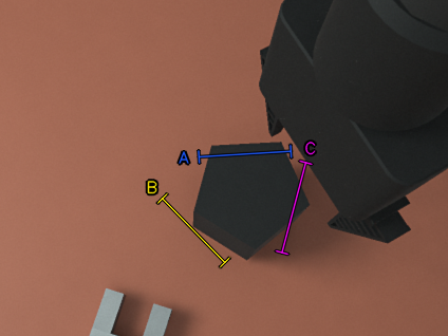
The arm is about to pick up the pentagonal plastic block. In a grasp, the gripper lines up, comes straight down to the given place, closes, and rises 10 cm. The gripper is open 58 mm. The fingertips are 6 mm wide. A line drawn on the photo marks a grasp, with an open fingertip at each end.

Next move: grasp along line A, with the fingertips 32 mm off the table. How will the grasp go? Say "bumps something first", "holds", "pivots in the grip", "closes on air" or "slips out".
holds
